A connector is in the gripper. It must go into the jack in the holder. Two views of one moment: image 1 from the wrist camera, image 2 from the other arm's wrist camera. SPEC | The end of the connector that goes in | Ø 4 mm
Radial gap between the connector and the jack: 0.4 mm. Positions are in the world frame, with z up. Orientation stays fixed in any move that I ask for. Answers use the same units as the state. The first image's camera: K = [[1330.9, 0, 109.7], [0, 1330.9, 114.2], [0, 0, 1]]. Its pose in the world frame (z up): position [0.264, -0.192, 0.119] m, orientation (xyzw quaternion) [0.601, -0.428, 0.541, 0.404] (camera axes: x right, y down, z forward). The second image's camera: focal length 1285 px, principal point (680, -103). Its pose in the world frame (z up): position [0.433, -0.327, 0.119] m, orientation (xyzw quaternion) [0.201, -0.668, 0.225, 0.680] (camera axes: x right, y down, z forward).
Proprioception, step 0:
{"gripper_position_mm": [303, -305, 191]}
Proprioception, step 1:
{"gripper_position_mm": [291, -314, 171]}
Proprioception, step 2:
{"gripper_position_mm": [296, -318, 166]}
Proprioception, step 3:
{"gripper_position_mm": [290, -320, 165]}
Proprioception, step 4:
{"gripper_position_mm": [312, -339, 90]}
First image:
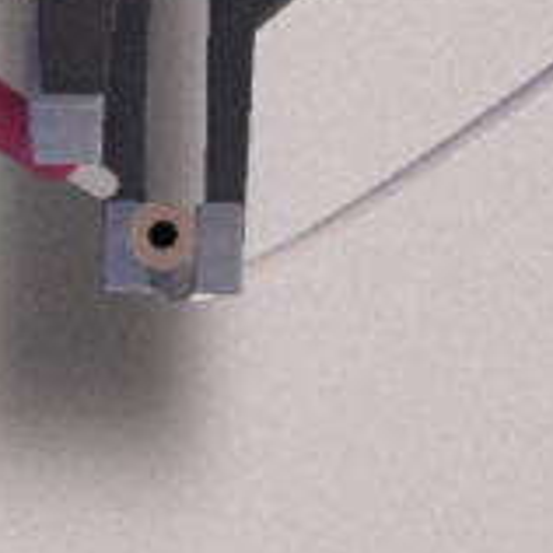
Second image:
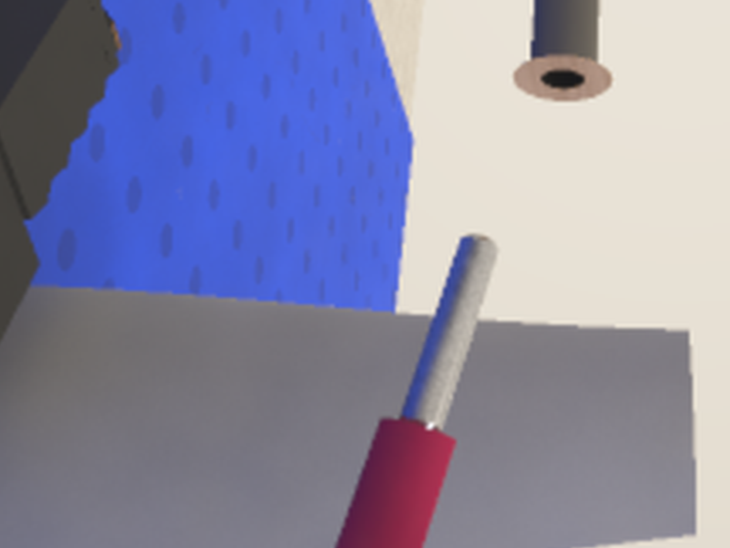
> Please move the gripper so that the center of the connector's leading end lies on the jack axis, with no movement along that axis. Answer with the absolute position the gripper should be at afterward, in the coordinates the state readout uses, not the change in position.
[309, -339, 97]

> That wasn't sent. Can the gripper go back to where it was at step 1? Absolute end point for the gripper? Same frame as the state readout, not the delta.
[291, -314, 171]
